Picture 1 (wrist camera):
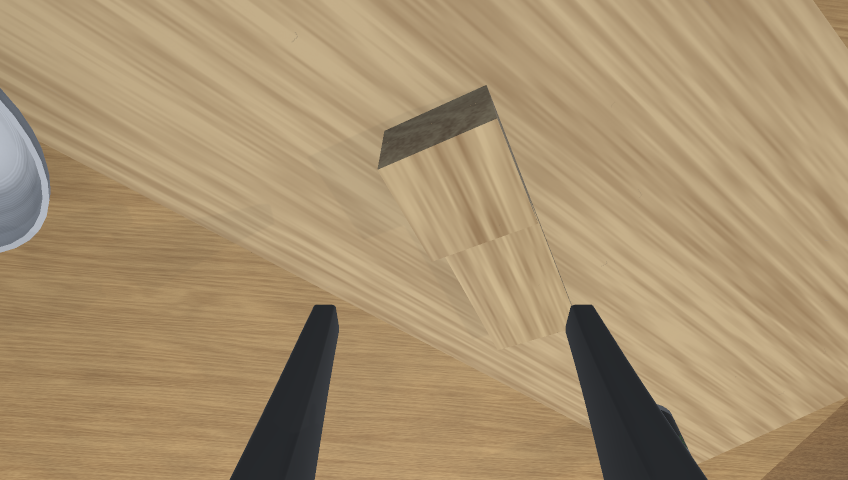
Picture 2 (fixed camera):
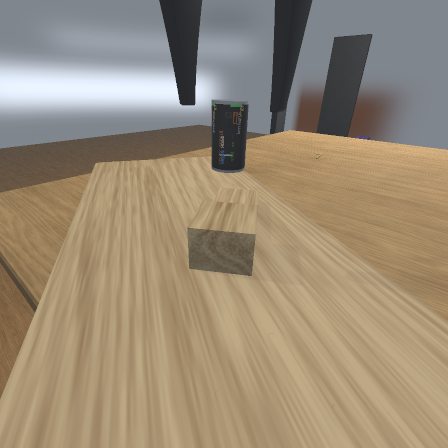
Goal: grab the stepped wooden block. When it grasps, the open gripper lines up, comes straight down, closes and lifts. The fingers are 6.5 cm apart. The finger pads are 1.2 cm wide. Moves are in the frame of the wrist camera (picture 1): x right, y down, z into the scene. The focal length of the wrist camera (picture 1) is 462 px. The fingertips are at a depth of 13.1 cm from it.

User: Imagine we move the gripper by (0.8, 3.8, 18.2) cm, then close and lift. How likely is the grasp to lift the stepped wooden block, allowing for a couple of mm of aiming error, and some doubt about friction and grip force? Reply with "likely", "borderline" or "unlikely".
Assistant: unlikely

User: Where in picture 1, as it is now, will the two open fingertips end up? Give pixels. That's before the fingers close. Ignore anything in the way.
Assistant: (400, 328) and (496, 328)

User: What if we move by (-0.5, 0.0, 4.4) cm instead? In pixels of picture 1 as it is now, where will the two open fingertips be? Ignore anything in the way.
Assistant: (346, 297) and (519, 297)

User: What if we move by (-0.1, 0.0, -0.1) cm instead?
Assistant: (332, 317) and (565, 317)
